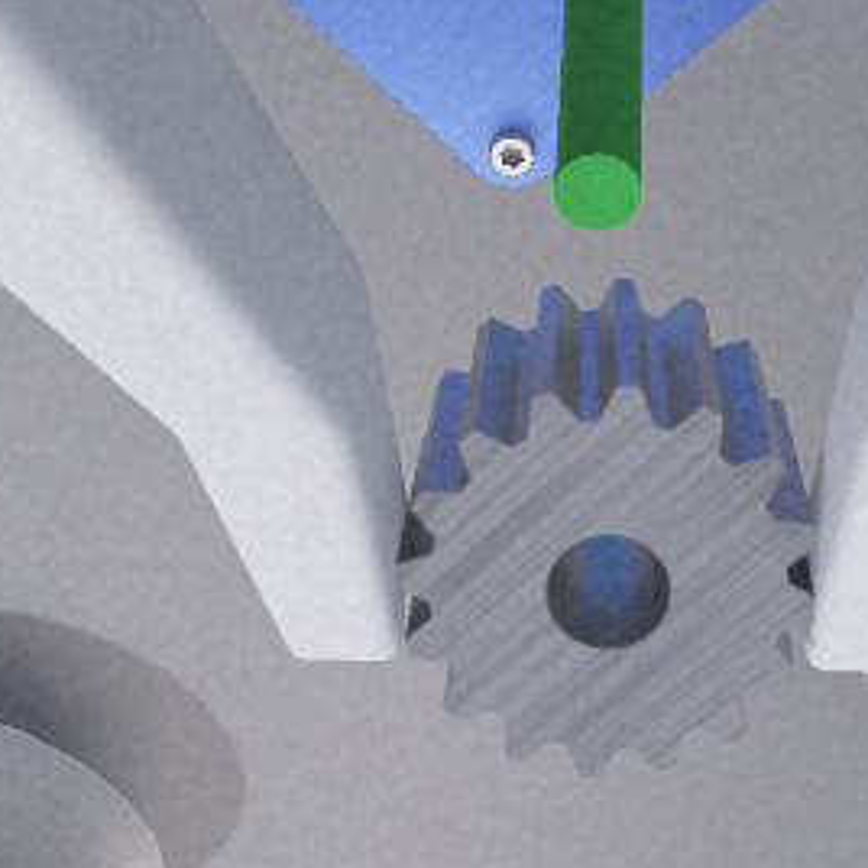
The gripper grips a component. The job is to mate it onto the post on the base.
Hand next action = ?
Tilt the component's rear end 20.7° away from the camera, pivoting on its leading end. Move the component 1 mm left and 1 mm away from the camera. Then slide it straight on.
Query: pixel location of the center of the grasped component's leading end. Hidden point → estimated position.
(606, 460)
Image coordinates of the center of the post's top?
(597, 193)
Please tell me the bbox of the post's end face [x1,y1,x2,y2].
[553, 154, 641, 230]
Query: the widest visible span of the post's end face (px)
88 px
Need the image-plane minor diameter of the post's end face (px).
76 px
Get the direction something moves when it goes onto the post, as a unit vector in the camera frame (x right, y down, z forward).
[0.02, -0.78, 0.63]
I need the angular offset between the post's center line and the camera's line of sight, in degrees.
34.0°
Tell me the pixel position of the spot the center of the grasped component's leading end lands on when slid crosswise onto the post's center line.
(588, 468)
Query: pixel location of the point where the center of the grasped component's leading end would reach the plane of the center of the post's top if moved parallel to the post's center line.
(612, 184)
